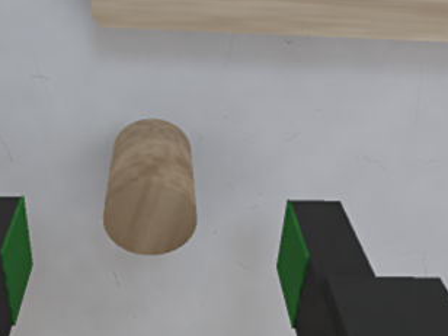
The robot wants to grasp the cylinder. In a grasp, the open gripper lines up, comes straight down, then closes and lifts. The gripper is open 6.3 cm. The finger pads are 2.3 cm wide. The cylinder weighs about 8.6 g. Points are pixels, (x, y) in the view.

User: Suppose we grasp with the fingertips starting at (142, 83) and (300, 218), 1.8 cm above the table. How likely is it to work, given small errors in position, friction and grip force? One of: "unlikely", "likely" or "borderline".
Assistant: unlikely
